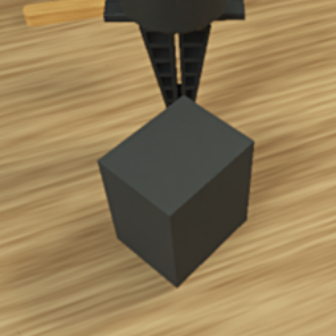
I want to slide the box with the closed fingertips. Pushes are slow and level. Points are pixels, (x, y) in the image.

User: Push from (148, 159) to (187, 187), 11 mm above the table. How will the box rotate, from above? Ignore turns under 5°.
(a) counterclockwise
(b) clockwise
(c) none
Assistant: b
